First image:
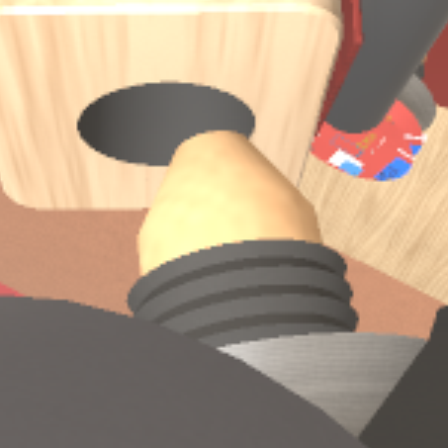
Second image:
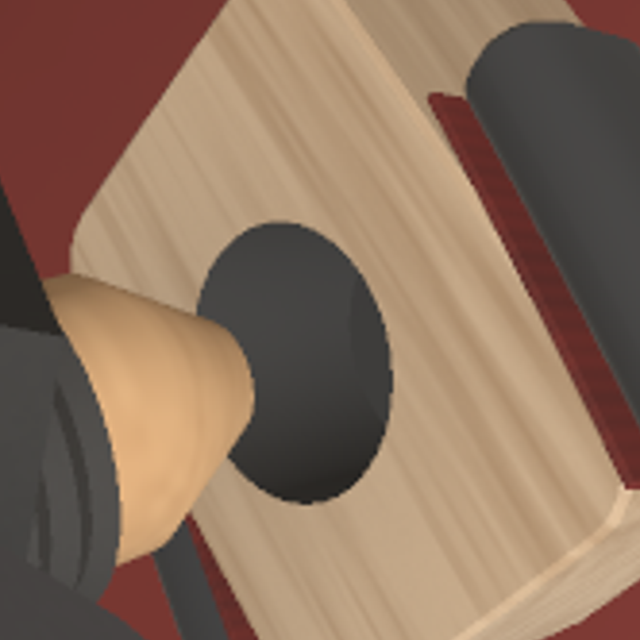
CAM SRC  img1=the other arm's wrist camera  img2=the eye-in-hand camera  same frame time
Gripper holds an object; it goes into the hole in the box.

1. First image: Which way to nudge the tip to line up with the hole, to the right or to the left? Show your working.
Tip at [212, 151], hole at [166, 127]
Gap along the axis ≈ 2.5 mm
Pushed straight in, it lands at [212, 137]
Its miss has a component of 45.3 px to the right
Scale that way ≈ 6.26 px/mm
Offset = 45.3 / 6.26 = 7.2 mm
=> Left
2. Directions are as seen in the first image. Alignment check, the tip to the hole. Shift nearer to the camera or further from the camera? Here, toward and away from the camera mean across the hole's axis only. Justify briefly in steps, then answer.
The first image: tip at [212, 151], hole at [166, 127]
The second image: tip at [213, 378], hole at [286, 364]
Let g be the gap along the axis, d the offset away from the first image's camera, and s the offset to the right in the first image
s ≈ 7.2 mm
In the first image it looks 4.0 mm out along the axis: 0.88 g + 0.47 d - 0.01 s = 4.0
In the second image it looks 0.1 mm across the axis (down is positive): -0.86 d + 0.5 s = 0.1
Solving: g = 2.5 mm, d = 4.1 mm
=> Nearer
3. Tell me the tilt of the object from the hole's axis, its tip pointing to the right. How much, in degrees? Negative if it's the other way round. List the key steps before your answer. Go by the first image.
Tip at [212, 151]
30 mm back along its center line: [243, 325]
If it were straight, that would be at [219, 331]
The difference has a component of 23.4 px to the right
At about 6.73 px/mm, that's 23.4 / 6.73 = 3.5 mm
Its rear end leans asin(3.5 / 30) = 7° that way, so its tip points to the left
=> -7
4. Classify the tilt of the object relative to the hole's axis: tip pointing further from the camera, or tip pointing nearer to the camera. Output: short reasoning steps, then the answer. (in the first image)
Tip at [212, 151]
30 mm back along its center line: [243, 325]
If it were straight, that would be at [219, 331]
The difference has a component of 3.4 px nearer to the camera
At about 1.98 px/mm, that's 3.4 / 1.98 = 1.7 mm
Its rear end leans asin(1.7 / 30) = 3° that way, so its tip points further from the camera
=> Further
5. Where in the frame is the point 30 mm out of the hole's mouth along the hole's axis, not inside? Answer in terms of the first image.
[170, 308]
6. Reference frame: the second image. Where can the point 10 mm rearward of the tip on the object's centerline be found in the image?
[134, 404]
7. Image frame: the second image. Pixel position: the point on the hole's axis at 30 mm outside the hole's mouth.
[33, 410]
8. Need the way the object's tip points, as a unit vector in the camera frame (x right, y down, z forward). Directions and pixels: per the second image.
[0.75, -0.28, 0.60]
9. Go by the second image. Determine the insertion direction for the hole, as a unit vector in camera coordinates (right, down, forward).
[0.73, -0.17, 0.66]
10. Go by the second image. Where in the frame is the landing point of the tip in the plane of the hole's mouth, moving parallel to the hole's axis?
[231, 375]
